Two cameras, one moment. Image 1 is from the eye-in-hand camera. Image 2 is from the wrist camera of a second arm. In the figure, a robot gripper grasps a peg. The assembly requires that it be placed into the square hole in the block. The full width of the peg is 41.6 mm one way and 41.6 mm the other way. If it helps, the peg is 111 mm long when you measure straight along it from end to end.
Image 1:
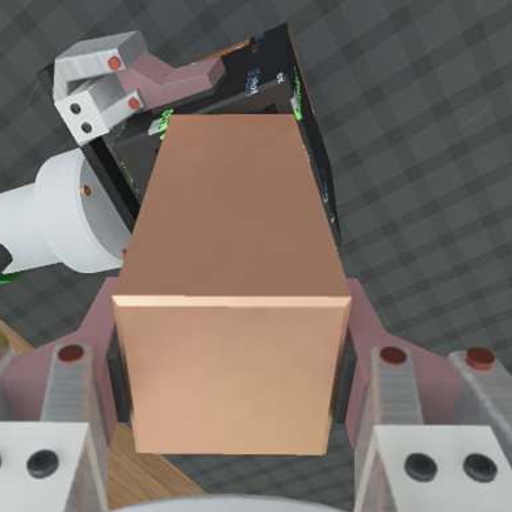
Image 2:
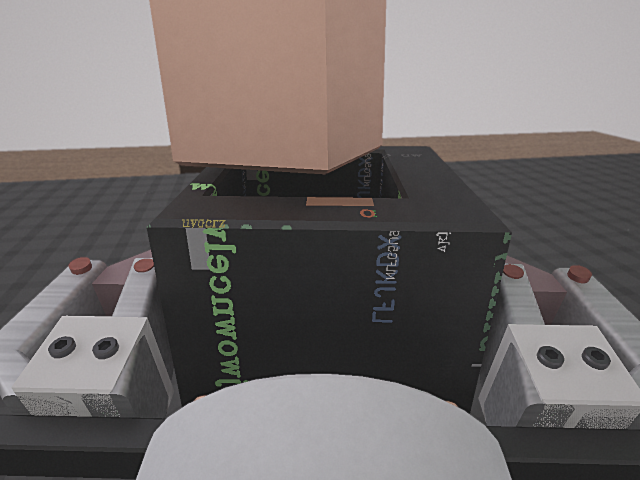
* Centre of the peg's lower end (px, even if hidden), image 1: [232, 172]
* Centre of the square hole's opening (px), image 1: [236, 184]
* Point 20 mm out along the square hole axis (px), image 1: [232, 210]
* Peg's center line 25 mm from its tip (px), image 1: [232, 201]
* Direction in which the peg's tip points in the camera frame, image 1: [0.02, -0.59, 0.81]
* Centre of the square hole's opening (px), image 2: [309, 168]
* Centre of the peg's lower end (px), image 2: [287, 156]
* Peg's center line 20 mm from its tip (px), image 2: [283, 77]
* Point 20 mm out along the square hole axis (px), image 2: [309, 90]
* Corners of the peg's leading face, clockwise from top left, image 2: [180, 165], [262, 145], [377, 149], [325, 174]
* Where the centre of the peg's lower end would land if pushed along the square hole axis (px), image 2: [287, 167]
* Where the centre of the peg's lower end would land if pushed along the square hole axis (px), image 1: [232, 169]

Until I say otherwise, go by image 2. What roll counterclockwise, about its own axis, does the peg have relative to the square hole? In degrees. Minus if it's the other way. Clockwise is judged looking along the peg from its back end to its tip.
-22

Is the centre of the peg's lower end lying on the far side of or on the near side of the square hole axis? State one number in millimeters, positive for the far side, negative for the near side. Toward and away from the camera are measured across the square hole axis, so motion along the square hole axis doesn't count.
+1

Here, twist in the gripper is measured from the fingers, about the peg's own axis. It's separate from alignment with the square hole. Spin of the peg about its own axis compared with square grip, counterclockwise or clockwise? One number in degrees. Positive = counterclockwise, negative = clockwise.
0

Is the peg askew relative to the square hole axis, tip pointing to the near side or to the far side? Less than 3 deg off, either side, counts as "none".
Near side

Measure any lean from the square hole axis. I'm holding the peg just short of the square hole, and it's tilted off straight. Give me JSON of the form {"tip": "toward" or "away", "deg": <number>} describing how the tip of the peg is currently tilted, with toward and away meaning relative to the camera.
{"tip": "toward", "deg": 6}

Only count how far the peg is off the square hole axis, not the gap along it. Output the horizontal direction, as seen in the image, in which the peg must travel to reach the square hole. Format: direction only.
right

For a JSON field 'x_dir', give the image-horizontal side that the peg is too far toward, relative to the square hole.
left

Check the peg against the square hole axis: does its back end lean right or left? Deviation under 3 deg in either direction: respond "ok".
ok

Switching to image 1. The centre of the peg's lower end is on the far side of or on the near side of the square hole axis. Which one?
Near side
